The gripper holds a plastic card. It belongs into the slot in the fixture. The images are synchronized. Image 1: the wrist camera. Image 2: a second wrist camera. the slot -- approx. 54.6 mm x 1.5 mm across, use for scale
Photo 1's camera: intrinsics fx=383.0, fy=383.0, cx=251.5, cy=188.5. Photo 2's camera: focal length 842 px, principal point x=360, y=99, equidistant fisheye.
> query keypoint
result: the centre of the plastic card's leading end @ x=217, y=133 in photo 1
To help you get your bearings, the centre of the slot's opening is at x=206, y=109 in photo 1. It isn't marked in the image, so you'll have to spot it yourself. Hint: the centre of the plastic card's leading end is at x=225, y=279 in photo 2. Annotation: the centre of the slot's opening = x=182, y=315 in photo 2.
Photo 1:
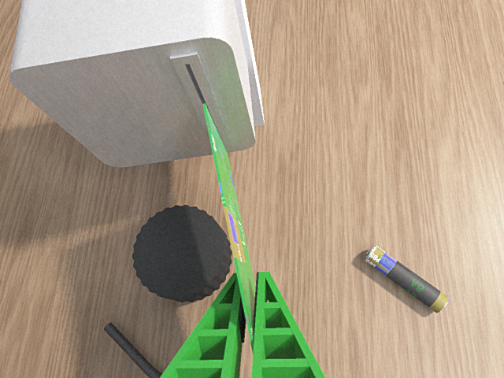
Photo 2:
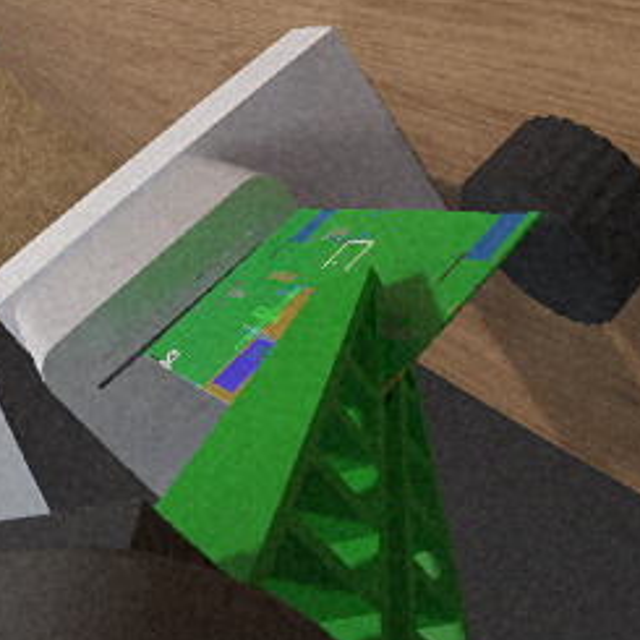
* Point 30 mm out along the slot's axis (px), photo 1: x=210, y=180
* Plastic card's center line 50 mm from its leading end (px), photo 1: x=241, y=250
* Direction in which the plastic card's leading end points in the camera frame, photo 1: [-0.21, -0.94, 0.26]
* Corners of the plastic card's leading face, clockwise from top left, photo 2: x=147, y=348, x=296, y=211, x=298, y=213, x=149, y=351
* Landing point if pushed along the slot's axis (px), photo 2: x=220, y=276
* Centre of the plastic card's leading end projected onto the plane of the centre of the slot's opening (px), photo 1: x=216, y=126
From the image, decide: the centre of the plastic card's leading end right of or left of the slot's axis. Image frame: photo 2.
Right
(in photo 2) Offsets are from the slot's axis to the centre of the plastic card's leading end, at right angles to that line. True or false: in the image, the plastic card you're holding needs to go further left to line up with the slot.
True
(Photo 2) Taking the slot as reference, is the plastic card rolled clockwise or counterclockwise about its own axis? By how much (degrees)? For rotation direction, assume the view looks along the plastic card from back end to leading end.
Clockwise, 1 deg
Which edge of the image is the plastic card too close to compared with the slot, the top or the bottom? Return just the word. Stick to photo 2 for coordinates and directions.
top
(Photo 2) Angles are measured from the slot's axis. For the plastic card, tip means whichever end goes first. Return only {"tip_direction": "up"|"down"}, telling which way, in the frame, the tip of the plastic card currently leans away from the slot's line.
{"tip_direction": "down"}
